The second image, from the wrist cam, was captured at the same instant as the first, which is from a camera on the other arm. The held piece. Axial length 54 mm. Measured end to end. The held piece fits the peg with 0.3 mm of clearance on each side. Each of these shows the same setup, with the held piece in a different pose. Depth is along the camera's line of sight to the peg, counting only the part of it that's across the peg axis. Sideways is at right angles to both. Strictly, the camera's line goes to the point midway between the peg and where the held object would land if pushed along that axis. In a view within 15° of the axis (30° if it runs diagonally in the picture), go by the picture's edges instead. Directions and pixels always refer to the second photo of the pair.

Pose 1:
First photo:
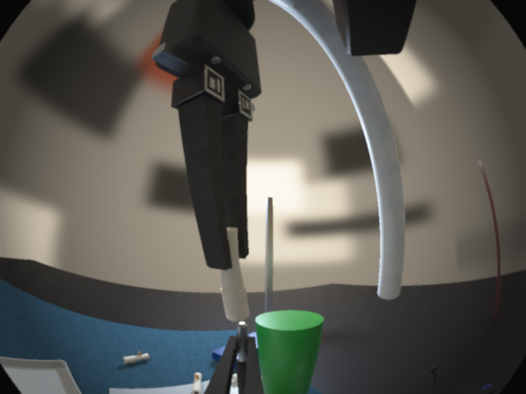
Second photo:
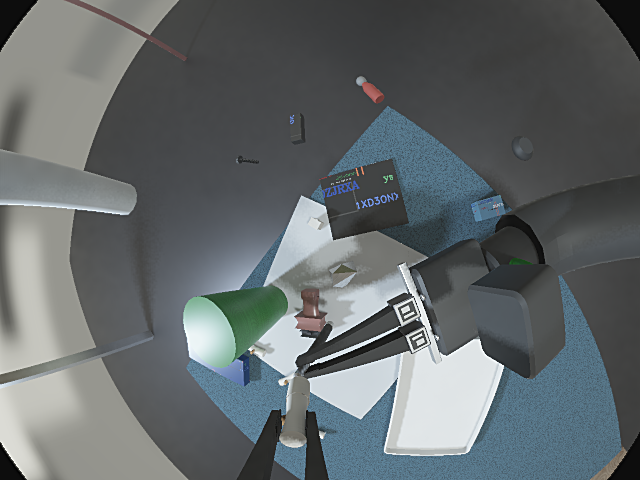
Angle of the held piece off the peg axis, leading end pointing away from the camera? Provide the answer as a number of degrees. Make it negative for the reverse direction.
8
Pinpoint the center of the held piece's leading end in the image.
(299, 384)

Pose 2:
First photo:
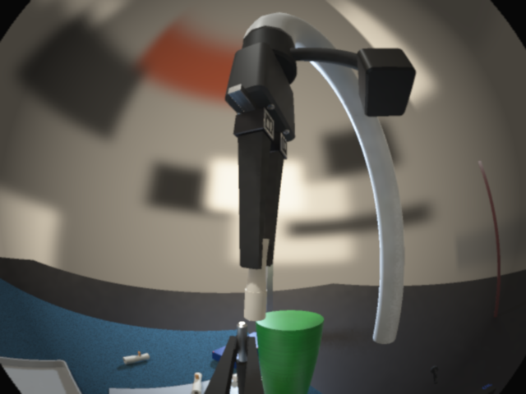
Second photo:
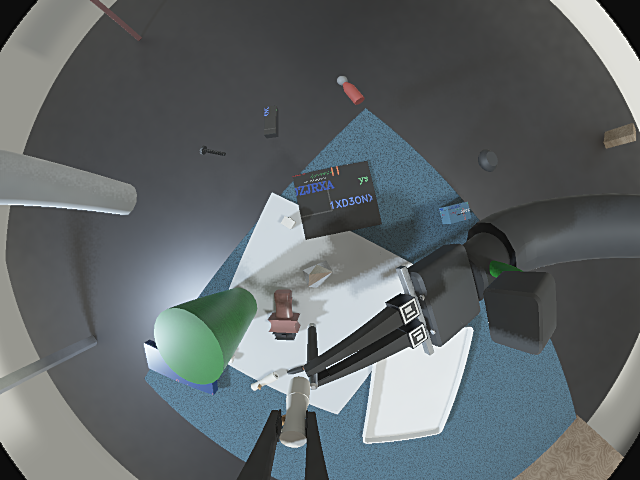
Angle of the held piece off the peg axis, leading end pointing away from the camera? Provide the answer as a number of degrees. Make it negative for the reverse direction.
3
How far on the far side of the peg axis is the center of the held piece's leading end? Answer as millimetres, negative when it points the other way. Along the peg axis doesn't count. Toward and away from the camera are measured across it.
-4.2
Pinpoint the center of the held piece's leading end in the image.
(299, 384)

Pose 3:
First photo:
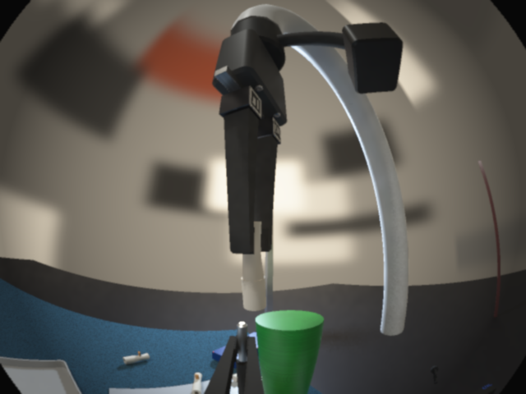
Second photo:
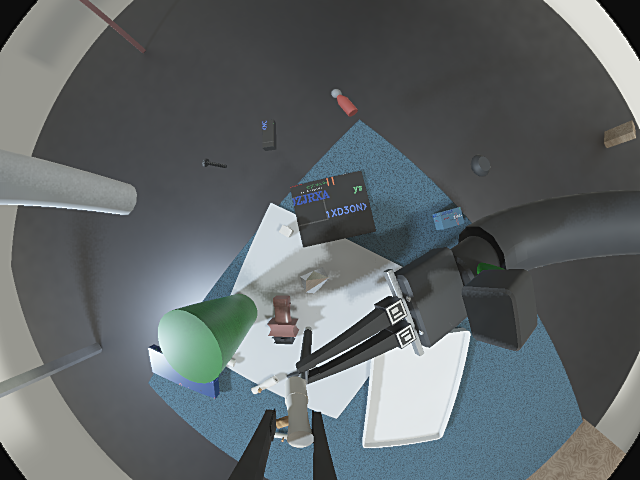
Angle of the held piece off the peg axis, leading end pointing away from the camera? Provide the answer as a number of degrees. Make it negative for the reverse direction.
1
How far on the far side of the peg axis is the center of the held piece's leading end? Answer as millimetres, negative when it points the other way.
-6.3
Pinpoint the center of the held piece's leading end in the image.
(295, 384)

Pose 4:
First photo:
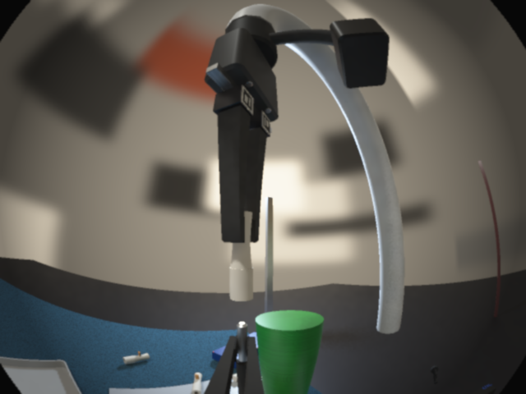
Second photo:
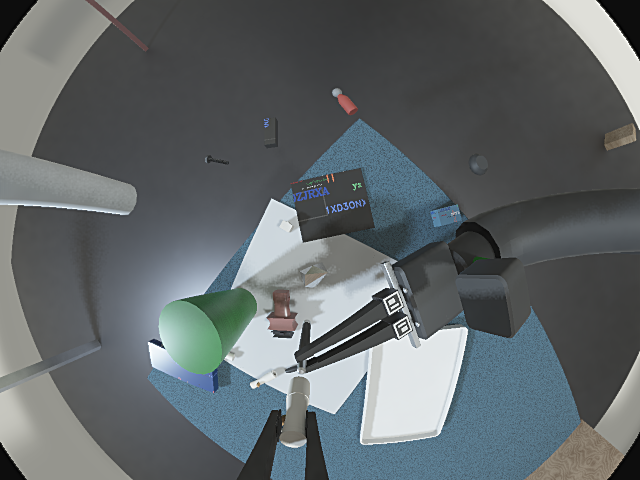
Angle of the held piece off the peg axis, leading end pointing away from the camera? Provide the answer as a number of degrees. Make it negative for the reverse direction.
0
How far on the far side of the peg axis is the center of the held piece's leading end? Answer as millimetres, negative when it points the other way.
0.0
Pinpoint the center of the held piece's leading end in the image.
(299, 384)
